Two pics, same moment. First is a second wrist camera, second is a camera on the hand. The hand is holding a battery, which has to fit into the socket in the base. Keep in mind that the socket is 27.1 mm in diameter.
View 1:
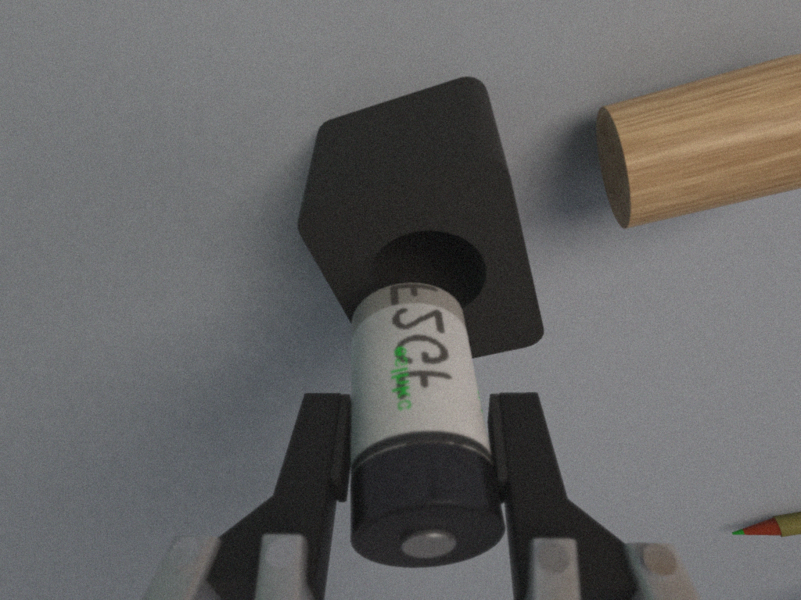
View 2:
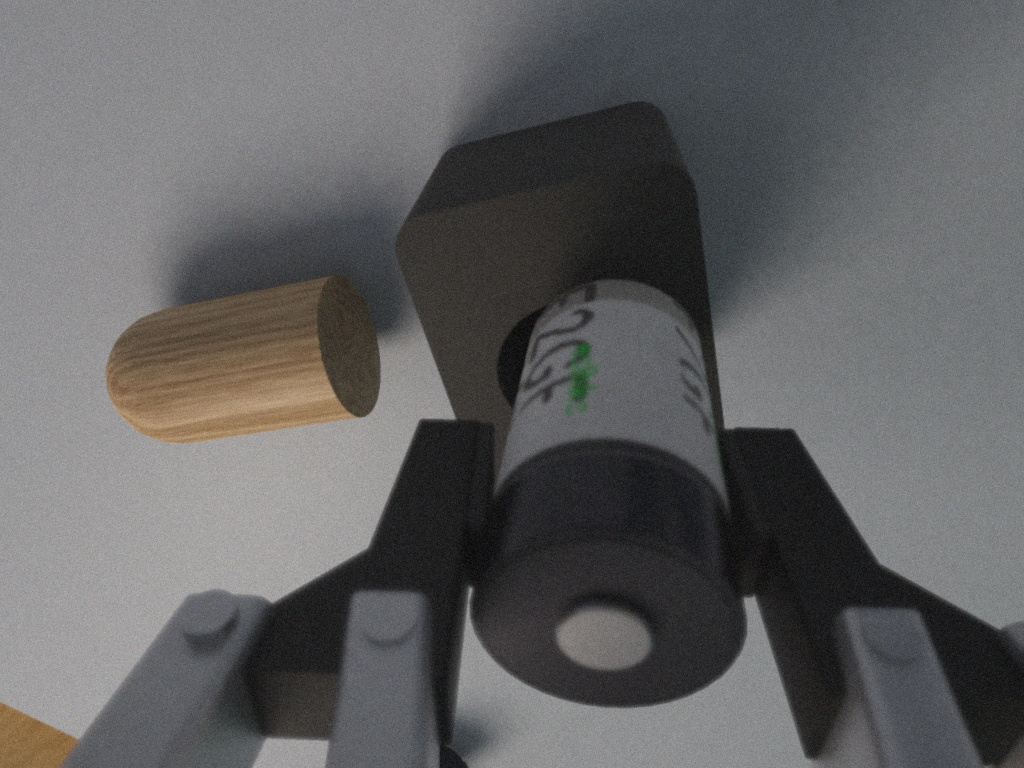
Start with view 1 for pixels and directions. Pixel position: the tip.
[407, 323]
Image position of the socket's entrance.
[427, 277]
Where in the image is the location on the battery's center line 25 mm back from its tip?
[416, 413]
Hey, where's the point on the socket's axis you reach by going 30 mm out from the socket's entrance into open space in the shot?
[433, 381]
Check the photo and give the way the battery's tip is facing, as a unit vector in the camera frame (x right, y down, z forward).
[-0.06, -0.69, 0.72]
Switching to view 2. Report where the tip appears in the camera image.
[613, 356]
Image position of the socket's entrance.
[577, 372]
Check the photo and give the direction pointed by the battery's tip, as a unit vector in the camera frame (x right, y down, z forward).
[0.14, -0.55, 0.83]
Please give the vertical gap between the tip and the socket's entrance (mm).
7.0
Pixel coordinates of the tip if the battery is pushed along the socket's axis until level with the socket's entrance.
[611, 333]
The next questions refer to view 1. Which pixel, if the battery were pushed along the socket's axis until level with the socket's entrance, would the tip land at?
[407, 302]
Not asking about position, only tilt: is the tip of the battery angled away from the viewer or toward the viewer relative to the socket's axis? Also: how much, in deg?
0°
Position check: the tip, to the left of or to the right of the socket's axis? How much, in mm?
5.0 mm left
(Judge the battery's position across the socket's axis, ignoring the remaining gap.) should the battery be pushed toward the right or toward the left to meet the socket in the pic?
toward the right
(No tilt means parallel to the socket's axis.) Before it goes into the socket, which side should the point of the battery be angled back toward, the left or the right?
It should be angled back toward the right.
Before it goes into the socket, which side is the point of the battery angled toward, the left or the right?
It's angled toward the left.
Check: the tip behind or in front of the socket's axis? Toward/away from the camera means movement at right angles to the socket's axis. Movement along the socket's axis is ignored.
Behind
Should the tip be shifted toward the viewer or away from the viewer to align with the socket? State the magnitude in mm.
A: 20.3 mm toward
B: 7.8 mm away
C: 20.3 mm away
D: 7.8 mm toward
D
